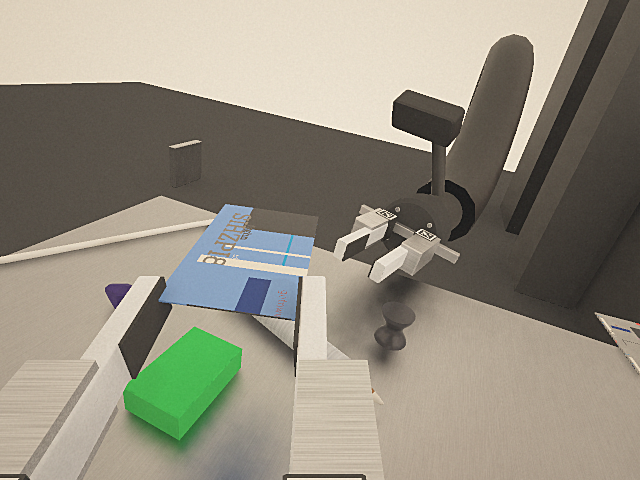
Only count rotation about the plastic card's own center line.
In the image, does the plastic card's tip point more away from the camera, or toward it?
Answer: Away
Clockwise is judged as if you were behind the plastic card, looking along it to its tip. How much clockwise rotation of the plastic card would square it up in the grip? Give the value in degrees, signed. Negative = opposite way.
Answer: -6
